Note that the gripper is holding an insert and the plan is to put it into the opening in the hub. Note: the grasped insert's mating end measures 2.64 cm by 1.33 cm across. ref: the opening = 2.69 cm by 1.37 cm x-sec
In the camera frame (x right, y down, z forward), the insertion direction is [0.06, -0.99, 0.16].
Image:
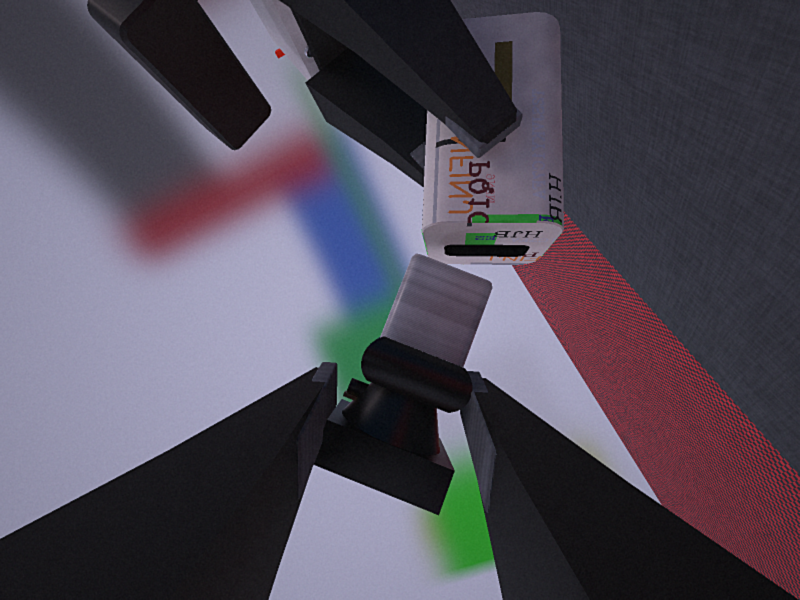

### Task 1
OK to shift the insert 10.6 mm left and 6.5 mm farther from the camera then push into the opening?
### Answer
Not yet. That move goes the wrong way. Tilt the insert's rear end 18° right, pivoting on its tip. Roll it 11° counterclockwise, as seen from its rear end. Move the insert 10.6 mm right and 6.5 mm farther from the camera. Then slide it straight in.

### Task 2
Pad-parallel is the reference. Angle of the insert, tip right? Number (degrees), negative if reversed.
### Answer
18

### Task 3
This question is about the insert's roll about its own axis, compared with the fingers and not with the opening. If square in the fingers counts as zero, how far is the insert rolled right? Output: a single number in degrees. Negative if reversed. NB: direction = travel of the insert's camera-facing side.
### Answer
2
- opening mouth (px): (485, 250)
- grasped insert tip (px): (451, 270)
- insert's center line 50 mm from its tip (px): (393, 422)
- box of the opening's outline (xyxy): [443, 244, 531, 257]
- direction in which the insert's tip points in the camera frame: [0.36, -0.93, 0.09]
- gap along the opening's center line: 8.5 mm
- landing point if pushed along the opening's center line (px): (452, 245)
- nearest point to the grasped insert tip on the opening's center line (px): (484, 275)
